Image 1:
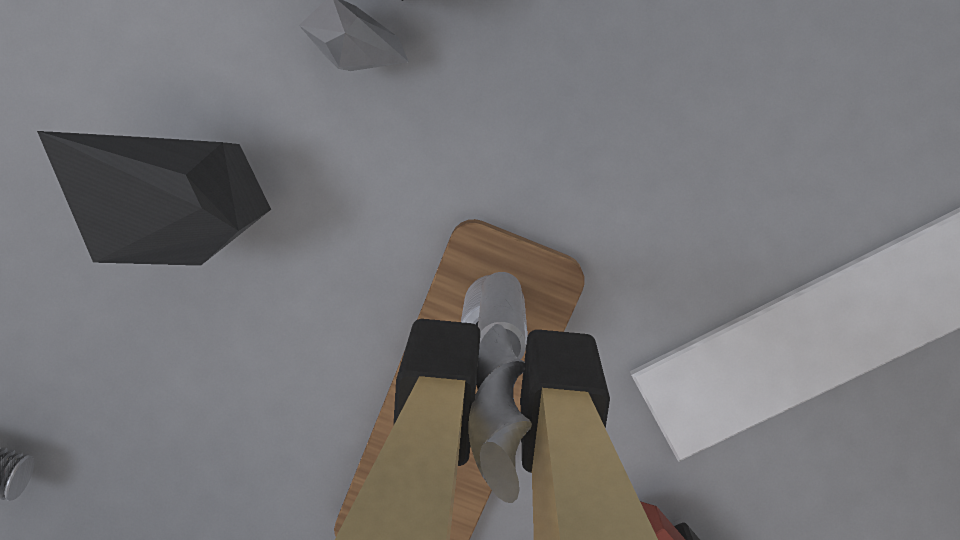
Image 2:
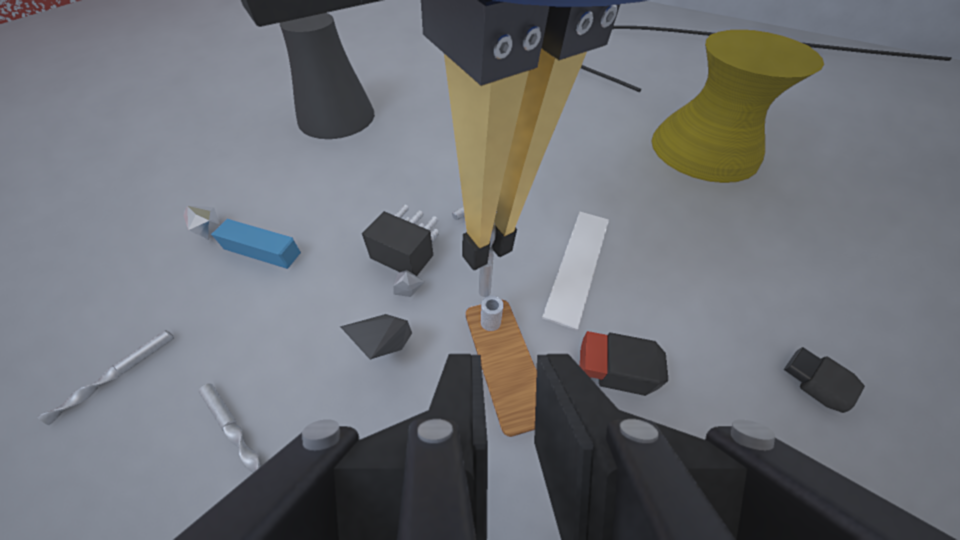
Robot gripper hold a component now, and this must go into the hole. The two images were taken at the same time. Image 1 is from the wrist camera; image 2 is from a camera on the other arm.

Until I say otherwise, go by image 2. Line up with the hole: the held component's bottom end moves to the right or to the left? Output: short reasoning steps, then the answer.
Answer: Leading end at [484, 292], hole at [492, 304]
Gap along the axis ≈ 0.2 mm
Pushed straight in, it lands at [484, 292]
Its miss has a component of 8.6 px to the left
Scale that way ≈ 1.8 px/mm
Offset = 8.6 / 1.8 = 4.8 mm
Answer: Right
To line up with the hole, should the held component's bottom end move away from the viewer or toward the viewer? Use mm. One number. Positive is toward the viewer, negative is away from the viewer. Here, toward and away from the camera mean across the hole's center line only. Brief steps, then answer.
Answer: Image 2: leading end at [484, 292], hole at [492, 304]
Image 1: leading end at [501, 290], hole at [493, 336]
Let g be the gap along the axis, d the offset away from image 2's camera, and s the offset to the right in image 2
s ≈ -4.8 mm
In image 2 it looks 6.0 mm out along the axis: 0.53 g + 0.85 d + 0.02 s = 6.0
In image 1 it looks -8.0 mm out along the axis: 0.32 g - 0.71 d + 0.62 s = -8.0
Solving: g = 0.1 mm, d = 7.1 mm
Answer: 7.1
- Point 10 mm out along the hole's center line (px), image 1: [492, 356]
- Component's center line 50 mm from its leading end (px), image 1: [500, 411]
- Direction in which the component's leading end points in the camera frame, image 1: [0.03, -0.25, 0.97]
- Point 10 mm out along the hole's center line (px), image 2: [493, 294]
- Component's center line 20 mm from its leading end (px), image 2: [485, 271]
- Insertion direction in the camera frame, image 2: [0.00, 0.59, 0.81]
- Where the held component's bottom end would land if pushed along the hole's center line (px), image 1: [501, 290]
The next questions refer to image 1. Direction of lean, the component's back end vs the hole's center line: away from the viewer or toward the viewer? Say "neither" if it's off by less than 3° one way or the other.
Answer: neither
